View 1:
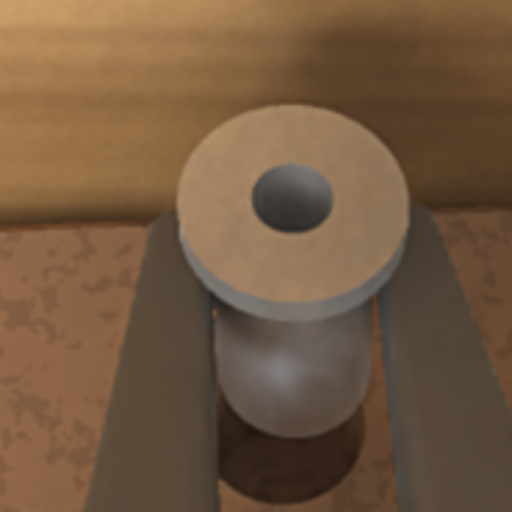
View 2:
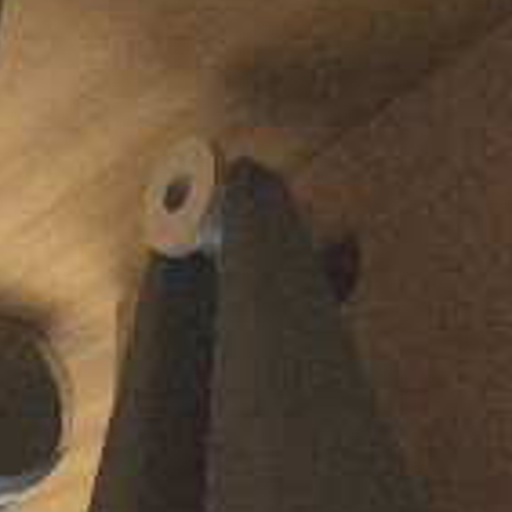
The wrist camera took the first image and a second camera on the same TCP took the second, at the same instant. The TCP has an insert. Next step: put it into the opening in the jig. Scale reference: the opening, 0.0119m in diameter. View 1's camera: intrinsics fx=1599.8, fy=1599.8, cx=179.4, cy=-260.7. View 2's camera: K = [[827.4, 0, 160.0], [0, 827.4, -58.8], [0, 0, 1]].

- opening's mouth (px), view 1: (280, 421)
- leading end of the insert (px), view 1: (293, 363)
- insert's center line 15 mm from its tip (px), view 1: (292, 235)
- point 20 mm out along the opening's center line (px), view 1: (274, 257)
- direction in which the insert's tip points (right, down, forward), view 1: [0.05, 0.78, 0.63]
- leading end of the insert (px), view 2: (293, 243)
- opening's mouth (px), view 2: (327, 266)
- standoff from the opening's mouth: 6.9 mm
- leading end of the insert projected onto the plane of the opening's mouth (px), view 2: (332, 260)
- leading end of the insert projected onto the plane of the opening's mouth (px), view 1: (294, 416)
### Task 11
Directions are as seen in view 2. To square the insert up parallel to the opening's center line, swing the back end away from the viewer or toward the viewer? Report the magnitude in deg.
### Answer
away, 0.5°
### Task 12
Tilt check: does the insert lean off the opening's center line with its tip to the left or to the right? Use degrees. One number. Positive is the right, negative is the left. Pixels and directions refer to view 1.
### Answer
-0.5
